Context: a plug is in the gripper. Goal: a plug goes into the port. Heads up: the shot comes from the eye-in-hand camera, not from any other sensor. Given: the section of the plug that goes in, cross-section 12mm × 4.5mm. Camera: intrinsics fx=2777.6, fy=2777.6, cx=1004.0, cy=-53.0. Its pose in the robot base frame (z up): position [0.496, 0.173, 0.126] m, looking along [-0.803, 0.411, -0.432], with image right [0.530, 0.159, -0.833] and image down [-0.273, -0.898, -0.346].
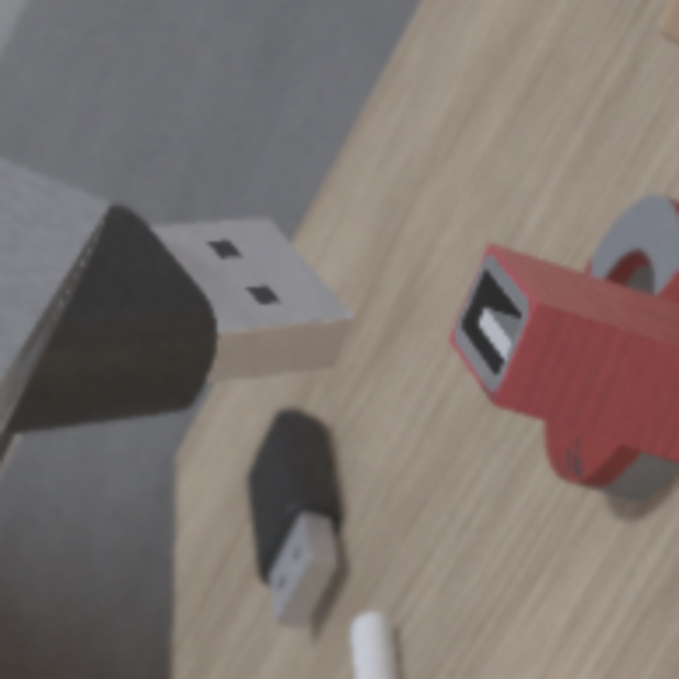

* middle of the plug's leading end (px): [302, 291]
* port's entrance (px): [491, 321]
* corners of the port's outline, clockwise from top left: [485, 266], [524, 315], [497, 378], [460, 326]
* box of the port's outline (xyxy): [460, 266, 524, 378]
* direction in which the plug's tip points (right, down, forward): [0.63, 0.01, 0.78]
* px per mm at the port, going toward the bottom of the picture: 13.5
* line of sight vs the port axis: 72 deg
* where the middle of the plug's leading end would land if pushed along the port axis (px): [510, 356]
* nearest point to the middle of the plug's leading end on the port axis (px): [288, 257]
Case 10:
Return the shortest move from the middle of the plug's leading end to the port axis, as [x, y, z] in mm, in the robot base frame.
[-6.0, 3.7, 0.0]
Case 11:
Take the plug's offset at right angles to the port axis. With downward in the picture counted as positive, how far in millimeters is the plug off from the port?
+2.0 mm
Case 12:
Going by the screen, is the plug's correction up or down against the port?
The correction is up on the screen.
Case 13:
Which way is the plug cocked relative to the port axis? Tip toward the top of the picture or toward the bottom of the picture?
up
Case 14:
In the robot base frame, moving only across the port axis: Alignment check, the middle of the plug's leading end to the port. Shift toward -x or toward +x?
-x
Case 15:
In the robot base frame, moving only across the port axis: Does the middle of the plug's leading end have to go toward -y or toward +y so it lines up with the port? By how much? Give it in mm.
+y, 3.7 mm
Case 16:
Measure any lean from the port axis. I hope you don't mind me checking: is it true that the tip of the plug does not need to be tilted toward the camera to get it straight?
No
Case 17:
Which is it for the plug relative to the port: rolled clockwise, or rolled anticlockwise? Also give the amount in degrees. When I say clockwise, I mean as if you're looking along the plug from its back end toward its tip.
clockwise, 17 deg
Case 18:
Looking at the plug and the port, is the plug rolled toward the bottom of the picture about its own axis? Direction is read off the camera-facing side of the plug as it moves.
yes
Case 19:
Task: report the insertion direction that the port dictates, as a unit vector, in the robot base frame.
[0.00, 0.00, -1.00]
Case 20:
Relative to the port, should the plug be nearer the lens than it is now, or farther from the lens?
Farther
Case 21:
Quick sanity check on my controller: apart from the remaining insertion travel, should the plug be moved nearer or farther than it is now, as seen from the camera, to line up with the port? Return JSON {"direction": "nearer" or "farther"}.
{"direction": "farther"}
